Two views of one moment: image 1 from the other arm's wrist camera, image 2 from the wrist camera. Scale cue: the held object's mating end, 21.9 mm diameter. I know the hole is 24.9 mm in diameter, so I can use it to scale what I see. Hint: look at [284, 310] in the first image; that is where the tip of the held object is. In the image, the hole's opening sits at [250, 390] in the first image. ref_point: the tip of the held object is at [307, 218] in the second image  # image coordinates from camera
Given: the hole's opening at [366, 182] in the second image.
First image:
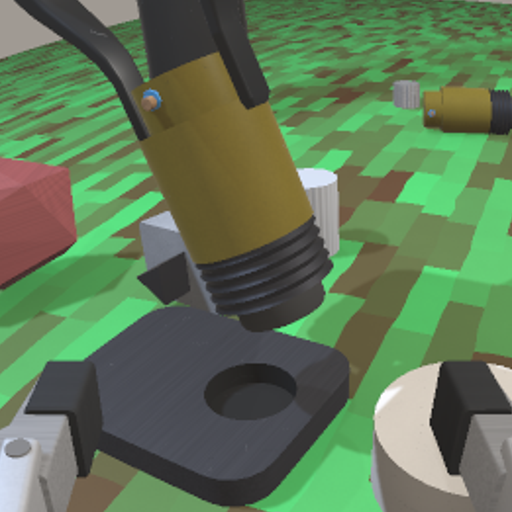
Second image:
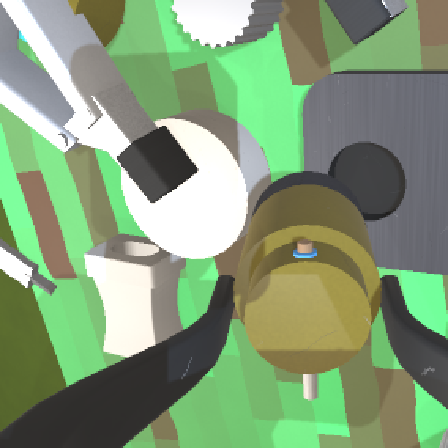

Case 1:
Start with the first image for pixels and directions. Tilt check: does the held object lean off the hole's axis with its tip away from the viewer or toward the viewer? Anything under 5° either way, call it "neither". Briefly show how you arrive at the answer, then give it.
If it were straight, the held object would be seen about 59° from end-on
It's seen about 71° from end-on
Its back end leans 71 - 59 = 12° away from the viewer, so its tip points toward the viewer
So: Toward

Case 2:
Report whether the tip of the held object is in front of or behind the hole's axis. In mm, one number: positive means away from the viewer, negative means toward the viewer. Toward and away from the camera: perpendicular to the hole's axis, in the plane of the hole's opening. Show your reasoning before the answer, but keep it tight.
The first image: tip at [284, 310], hole at [250, 390]
The second image: tip at [307, 218], hole at [366, 182]
Let g be the gap along the axis, d the offset away from the first image's camera, and s the offset to the right in the first image
s ≈ 10.3 mm
In the first image it looks 18.3 mm out along the axis: 0.79 g + 0.61 d - 0.02 s = 18.3
In the second image it looks -4.0 mm across the axis (down is positive): 0.98 d - 0.17 s = -4.0
Solving: g = 25.2 mm, d = -2.3 mm
So: -2.3

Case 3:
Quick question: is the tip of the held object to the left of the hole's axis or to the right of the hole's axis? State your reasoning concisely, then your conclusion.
Tip at [284, 310], hole at [250, 390]
Gap along the axis ≈ 25.1 mm
Pushed straight in, it lands at [289, 392]
Its miss has a component of 38.8 px to the right
Scale that way ≈ 3.77 px/mm
Offset = 38.8 / 3.77 = 10.3 mm
So: Right

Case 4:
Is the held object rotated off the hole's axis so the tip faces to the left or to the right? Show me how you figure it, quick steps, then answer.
Tip at [284, 310]
50 mm back along its center line: [201, 118]
If it were straight, that would be at [270, 107]
The difference has a component of 70.2 px to the left
At about 4.65 px/mm, that's 70.2 / 4.65 = 15.1 mm
Its back end leans asin(15.1 / 50) = 18° that way, so its tip points to the right
So: Right

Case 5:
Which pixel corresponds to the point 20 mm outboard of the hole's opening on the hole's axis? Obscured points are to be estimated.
[243, 327]

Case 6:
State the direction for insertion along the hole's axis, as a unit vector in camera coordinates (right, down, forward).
[0.08, 0.80, 0.60]

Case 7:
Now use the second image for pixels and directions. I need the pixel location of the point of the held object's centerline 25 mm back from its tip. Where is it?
[307, 250]

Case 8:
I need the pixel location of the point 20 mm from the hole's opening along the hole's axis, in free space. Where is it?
[345, 201]

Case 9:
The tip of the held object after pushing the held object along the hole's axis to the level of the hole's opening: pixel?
[336, 193]

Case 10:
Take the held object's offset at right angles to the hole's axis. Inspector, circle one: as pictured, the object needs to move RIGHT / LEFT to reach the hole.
Right
